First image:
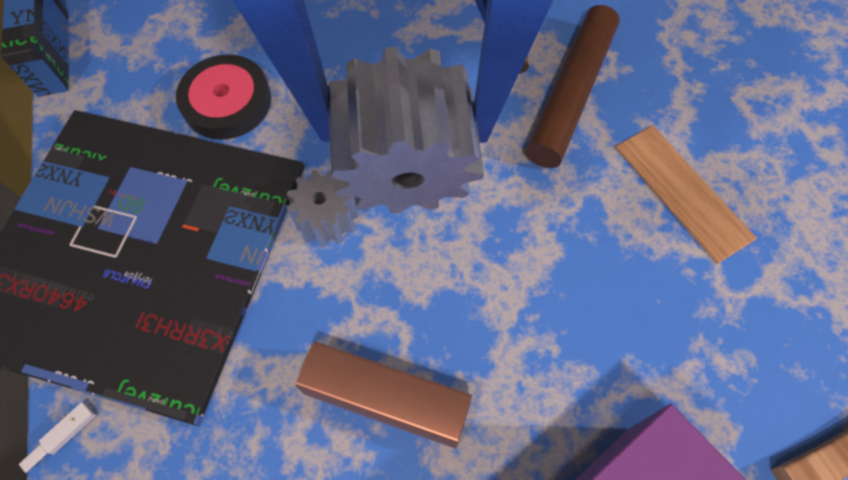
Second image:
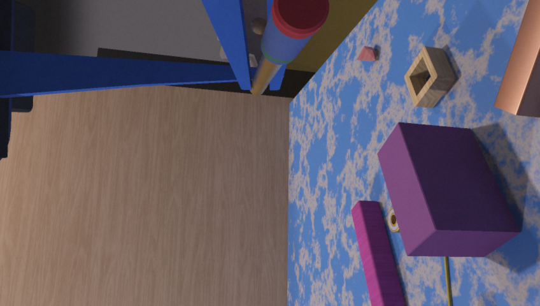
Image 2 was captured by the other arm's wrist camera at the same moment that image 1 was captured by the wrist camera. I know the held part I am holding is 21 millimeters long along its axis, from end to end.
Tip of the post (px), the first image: (515, 67)
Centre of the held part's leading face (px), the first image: (399, 94)
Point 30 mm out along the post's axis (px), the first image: (526, 196)
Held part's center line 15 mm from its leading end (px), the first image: (405, 155)
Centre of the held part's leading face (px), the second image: (259, 25)
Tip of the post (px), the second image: (257, 88)
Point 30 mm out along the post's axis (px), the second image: (251, 98)
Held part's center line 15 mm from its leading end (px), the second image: (254, 38)
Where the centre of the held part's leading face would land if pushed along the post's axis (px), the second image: (260, 21)
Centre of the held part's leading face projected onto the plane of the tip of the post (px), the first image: (399, 71)

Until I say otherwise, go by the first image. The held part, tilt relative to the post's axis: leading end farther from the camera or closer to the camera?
Farther

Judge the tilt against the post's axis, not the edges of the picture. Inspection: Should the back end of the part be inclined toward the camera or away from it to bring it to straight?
The back end should be inclined 3° away from the camera.

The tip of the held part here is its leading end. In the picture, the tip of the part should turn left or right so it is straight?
right

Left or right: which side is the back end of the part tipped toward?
Right

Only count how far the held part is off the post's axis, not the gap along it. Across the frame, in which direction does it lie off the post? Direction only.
left

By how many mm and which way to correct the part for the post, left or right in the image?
25.0 mm right
